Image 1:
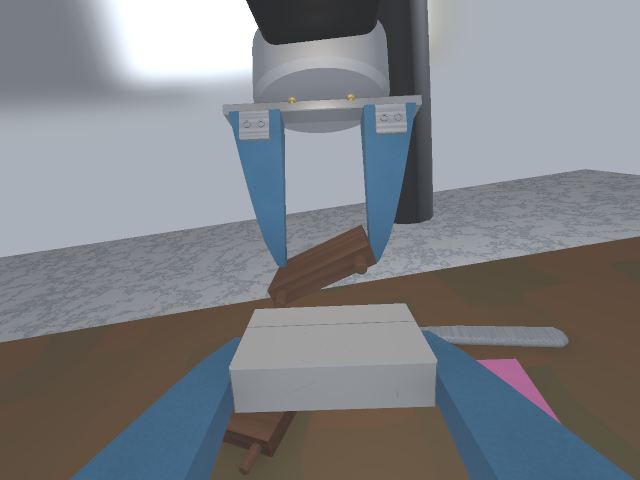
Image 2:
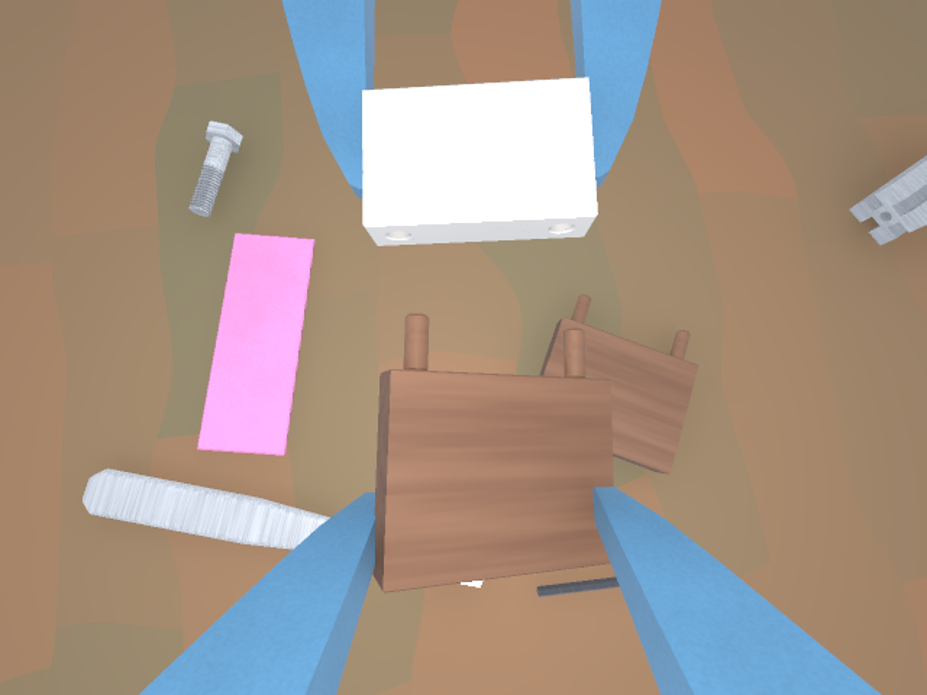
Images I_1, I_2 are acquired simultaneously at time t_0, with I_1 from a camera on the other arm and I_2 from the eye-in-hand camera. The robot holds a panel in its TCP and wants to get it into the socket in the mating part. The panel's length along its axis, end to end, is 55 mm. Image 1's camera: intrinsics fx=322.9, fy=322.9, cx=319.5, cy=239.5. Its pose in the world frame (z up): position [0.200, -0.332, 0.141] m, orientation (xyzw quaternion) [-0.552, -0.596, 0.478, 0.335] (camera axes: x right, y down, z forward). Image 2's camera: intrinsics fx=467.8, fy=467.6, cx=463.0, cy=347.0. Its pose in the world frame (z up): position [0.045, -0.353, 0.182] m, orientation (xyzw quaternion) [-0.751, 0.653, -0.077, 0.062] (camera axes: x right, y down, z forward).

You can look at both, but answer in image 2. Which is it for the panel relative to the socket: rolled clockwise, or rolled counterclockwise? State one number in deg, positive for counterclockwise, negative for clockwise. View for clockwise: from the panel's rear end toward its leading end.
-24

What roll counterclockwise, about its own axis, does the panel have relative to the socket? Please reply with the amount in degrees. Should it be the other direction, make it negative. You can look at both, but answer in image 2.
-24

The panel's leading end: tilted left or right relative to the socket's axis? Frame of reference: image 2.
right

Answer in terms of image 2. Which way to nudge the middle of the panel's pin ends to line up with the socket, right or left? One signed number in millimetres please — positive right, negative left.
-4

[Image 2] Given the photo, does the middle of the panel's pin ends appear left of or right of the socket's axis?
right

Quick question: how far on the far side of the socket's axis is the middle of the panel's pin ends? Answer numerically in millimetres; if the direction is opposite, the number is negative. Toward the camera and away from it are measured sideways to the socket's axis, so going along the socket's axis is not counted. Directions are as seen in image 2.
-4

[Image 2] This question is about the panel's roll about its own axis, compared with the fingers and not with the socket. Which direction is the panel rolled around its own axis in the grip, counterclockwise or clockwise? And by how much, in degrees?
24 degrees clockwise

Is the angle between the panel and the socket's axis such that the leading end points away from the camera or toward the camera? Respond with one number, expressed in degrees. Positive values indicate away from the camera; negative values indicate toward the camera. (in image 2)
1
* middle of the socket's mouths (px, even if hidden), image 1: (330, 323)
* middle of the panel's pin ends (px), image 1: (319, 288)
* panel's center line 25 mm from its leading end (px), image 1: (322, 268)
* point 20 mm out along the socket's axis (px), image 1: (329, 300)
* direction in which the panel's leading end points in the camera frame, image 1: [-0.05, 0.27, -0.96]
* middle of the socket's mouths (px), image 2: (479, 232)
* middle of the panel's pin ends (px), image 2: (501, 322)
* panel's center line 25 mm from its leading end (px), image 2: (500, 430)
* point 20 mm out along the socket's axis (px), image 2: (482, 310)
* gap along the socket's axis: 24 mm
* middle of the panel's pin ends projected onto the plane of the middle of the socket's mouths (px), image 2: (497, 225)
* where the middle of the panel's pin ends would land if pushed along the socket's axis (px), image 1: (318, 313)

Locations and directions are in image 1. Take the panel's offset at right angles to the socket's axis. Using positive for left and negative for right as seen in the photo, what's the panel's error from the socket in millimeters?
+4 mm
